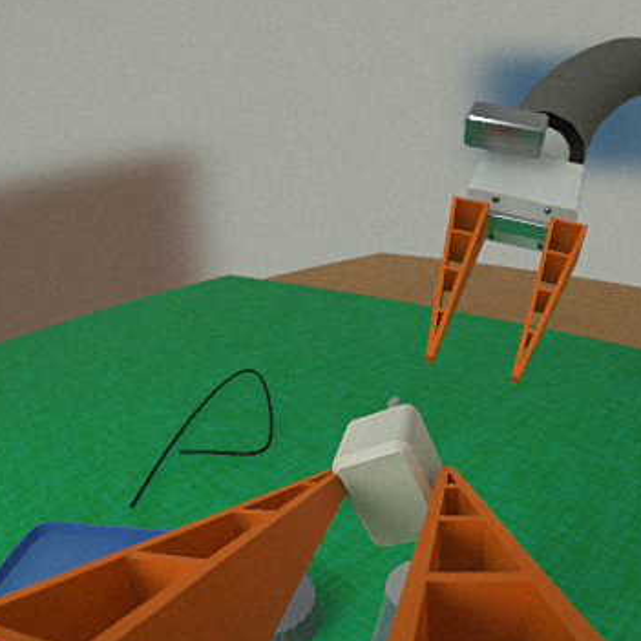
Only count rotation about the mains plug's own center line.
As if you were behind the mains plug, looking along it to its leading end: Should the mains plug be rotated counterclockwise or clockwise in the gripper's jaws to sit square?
Clockwise
